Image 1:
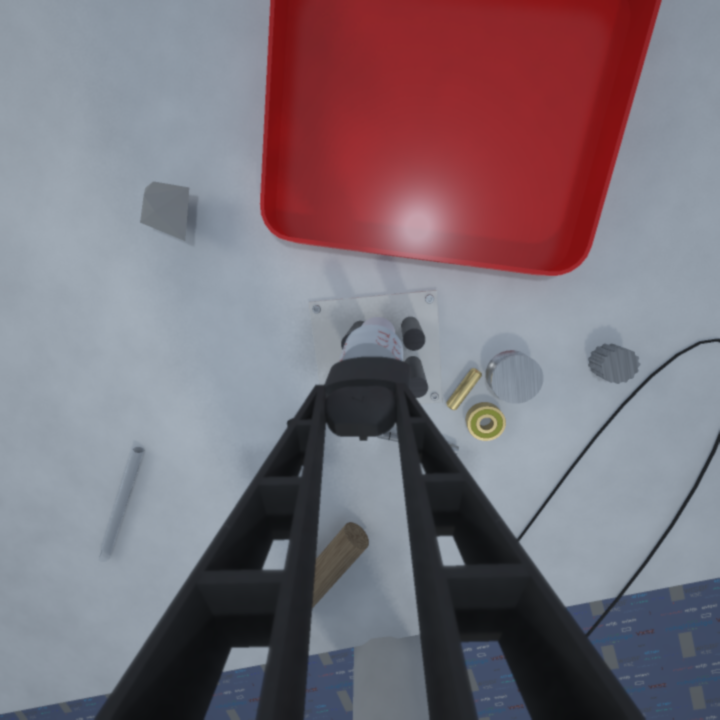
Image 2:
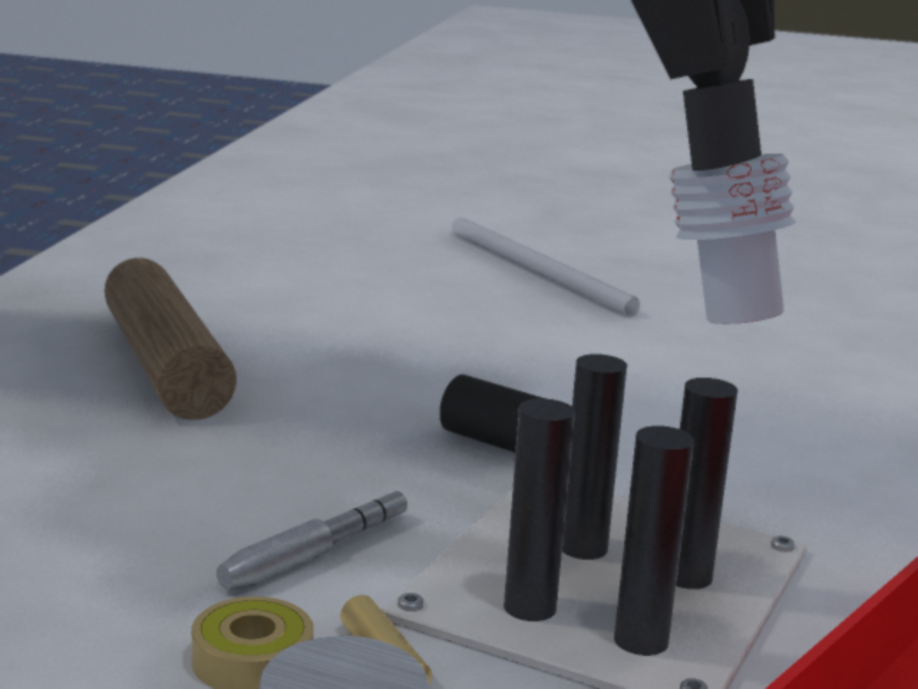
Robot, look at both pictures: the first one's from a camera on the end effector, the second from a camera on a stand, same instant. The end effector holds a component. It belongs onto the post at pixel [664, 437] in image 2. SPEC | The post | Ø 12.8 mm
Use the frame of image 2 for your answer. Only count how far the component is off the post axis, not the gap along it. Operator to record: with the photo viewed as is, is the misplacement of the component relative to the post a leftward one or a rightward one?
Rightward
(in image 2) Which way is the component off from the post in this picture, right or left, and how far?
Right, 14.1 mm
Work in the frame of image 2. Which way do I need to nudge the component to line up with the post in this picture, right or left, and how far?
Left, 14.1 mm
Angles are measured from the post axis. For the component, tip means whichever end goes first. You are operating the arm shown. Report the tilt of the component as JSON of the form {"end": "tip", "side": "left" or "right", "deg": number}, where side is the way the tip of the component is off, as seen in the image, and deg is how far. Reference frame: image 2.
{"end": "tip", "side": "right", "deg": 14}
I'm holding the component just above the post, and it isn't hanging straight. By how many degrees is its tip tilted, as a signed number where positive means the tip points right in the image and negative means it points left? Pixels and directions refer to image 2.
14°
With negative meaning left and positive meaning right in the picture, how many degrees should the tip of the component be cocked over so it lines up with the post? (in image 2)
-14°
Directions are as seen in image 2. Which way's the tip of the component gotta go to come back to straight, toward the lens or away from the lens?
Away
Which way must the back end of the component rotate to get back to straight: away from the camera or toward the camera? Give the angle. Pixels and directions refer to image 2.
Toward the camera, 8°
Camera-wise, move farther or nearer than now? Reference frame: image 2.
Nearer
